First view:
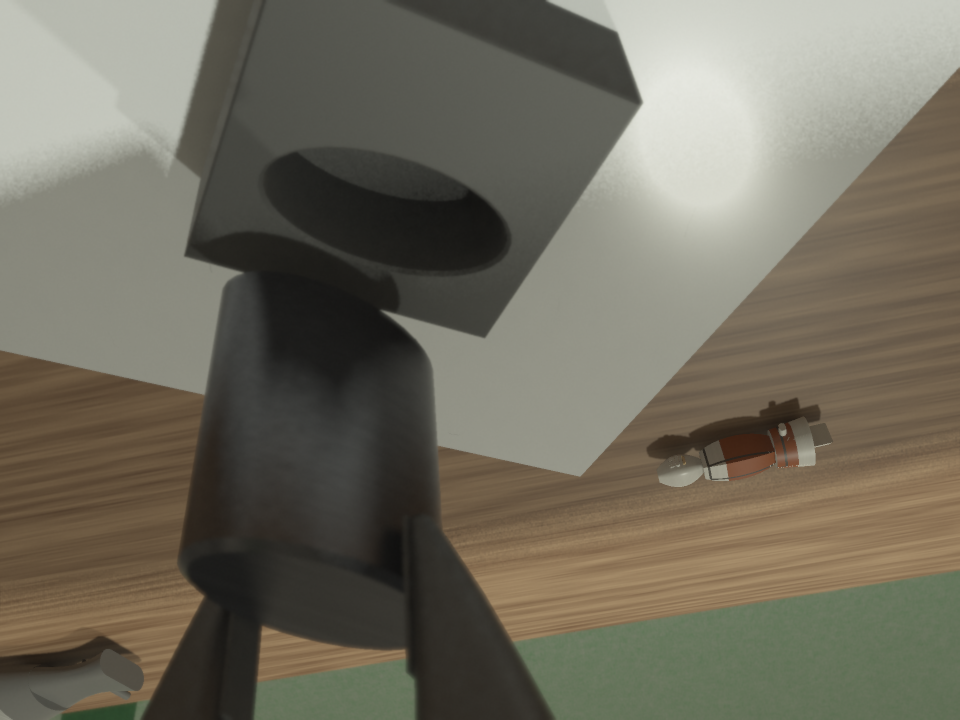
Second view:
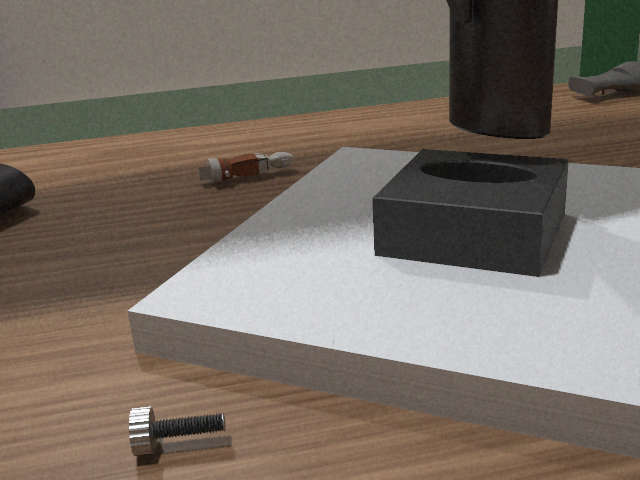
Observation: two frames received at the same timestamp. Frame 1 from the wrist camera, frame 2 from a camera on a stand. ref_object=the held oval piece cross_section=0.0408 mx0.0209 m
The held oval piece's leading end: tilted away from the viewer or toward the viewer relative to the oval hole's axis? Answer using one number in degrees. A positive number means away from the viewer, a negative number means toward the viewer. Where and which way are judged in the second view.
0

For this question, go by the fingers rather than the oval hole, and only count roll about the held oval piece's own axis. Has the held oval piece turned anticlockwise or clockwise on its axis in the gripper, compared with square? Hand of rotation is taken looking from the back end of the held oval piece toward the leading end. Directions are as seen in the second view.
anticlockwise

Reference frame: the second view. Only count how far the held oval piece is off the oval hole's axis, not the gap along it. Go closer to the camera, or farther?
Closer.

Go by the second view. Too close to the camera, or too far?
Too far.

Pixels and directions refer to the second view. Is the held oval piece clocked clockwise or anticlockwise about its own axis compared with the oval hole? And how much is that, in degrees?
clockwise, 20°

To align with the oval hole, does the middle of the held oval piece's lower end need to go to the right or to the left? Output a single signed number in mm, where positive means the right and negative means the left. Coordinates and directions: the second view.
-6.7

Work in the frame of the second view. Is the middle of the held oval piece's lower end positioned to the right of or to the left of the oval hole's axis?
right
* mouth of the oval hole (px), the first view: (390, 216)
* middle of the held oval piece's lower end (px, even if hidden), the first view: (333, 335)
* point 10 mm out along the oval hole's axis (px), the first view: (390, 257)
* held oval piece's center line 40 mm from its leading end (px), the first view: (324, 546)
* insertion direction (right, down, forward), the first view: [-0.08, -0.74, 0.67]
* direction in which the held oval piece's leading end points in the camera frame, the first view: [-0.08, -0.74, 0.67]
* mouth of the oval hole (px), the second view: (477, 170)
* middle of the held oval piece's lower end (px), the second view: (497, 128)
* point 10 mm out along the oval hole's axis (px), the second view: (478, 143)
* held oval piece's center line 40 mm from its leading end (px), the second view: (501, 16)
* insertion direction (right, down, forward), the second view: [0.06, 0.91, 0.40]
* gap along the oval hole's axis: 10.0 mm
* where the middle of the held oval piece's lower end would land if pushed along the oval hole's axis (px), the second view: (496, 154)
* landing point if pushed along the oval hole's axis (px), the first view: (335, 294)

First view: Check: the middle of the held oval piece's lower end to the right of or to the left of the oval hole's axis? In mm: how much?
left, 8.8 mm
